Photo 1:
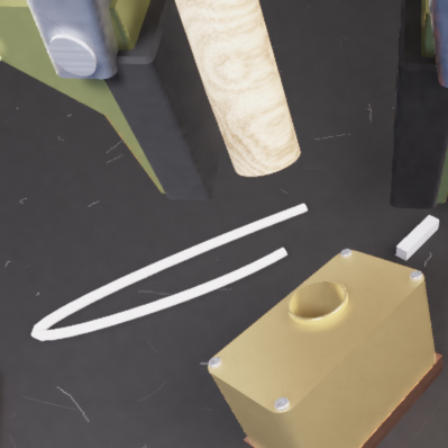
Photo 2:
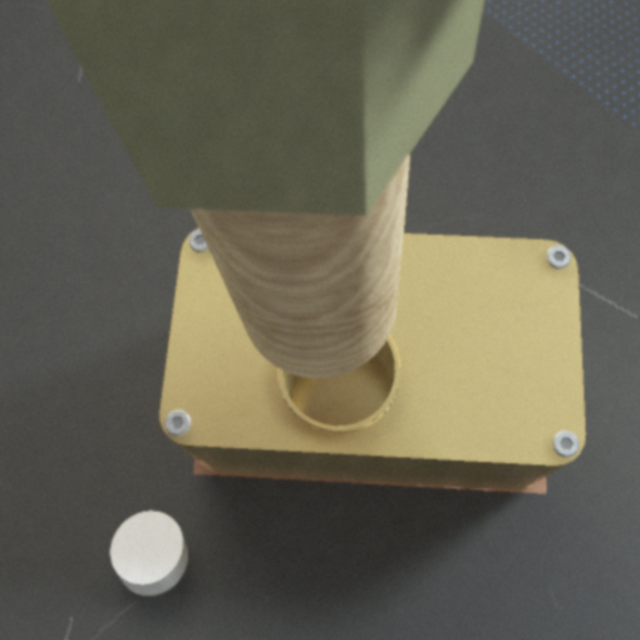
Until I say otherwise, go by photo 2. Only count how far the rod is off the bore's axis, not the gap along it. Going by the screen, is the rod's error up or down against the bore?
The error is down on the screen.
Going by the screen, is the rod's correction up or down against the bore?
The correction is up on the screen.
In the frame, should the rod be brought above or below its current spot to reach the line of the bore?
Above
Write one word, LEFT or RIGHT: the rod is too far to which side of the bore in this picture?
LEFT
